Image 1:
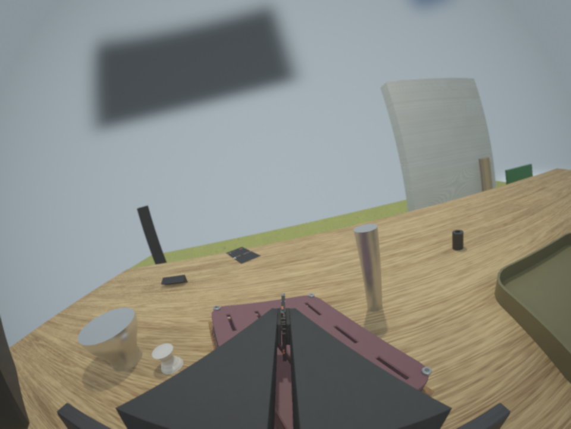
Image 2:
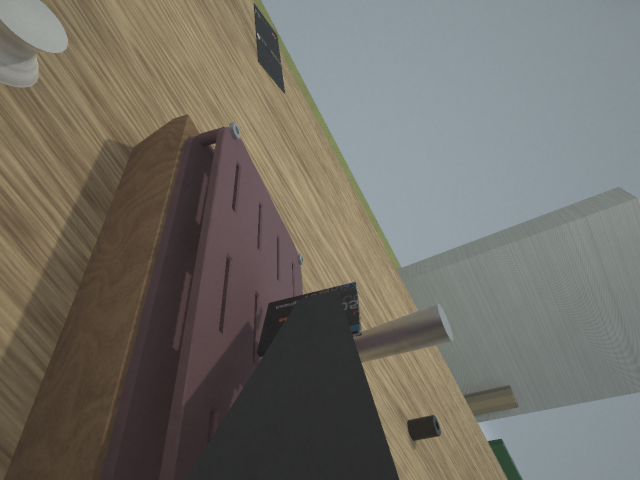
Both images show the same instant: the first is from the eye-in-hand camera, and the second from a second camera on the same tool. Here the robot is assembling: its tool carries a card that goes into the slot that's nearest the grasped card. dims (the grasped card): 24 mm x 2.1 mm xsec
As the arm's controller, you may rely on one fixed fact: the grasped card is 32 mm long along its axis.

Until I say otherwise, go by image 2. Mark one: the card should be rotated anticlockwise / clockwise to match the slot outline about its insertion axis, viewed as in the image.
anticlockwise
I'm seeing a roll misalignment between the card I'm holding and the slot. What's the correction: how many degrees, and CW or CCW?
23° CCW
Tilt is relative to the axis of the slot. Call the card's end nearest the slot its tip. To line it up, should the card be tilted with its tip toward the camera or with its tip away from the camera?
Tilt it 2° with its tip toward the camera.
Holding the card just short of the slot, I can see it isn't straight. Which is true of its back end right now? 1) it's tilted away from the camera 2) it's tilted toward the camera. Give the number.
2
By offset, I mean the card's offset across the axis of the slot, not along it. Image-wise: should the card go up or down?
Up
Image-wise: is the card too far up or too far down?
Too far down
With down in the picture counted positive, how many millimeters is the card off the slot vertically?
1.1 mm
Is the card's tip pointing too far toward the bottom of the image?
Yes
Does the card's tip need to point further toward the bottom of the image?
No
